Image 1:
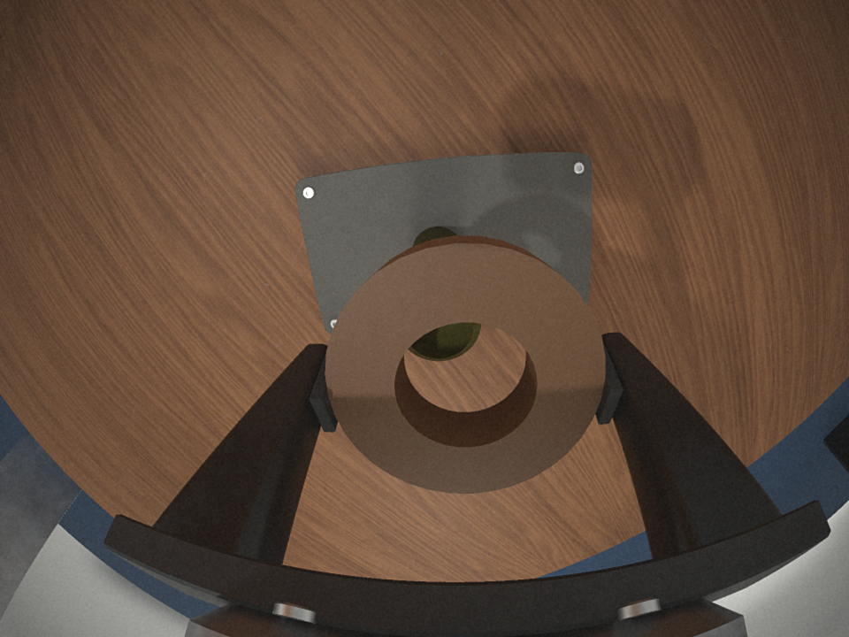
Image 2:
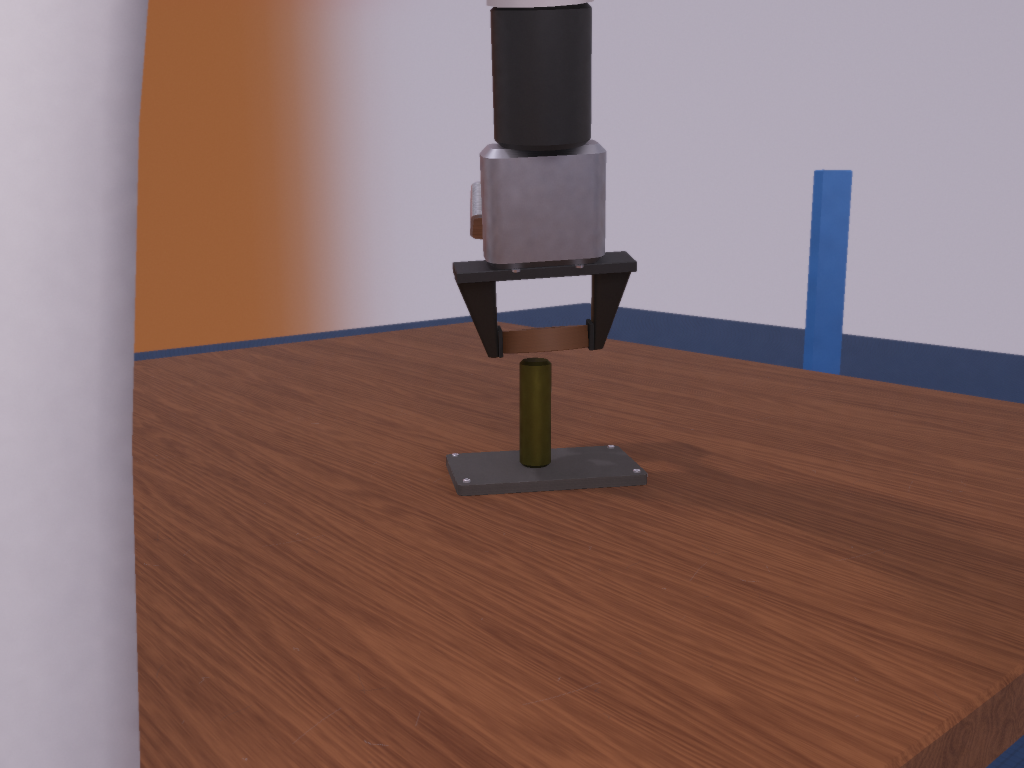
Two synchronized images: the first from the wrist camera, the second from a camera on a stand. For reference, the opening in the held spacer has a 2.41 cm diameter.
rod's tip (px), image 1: [438, 329]
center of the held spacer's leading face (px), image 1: [465, 360]
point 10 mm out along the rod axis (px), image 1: [438, 354]
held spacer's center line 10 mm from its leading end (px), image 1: [465, 384]
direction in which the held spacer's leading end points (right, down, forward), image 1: [0.09, -0.32, 0.94]
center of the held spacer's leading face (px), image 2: [545, 349]
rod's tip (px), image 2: [535, 359]
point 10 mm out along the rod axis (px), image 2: [535, 342]
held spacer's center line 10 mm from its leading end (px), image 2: [544, 331]
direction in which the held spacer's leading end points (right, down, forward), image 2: [0.07, 0.99, 0.08]
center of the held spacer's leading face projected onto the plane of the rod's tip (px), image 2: [545, 360]
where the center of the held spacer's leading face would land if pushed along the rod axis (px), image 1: [463, 344]

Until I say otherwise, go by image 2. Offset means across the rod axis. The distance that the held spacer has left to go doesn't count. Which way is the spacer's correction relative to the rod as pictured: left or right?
Left

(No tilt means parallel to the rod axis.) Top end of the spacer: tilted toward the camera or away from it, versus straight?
Away

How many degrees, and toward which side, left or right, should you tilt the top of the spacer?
4 degrees, right

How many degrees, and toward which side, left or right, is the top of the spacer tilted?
4 degrees, left
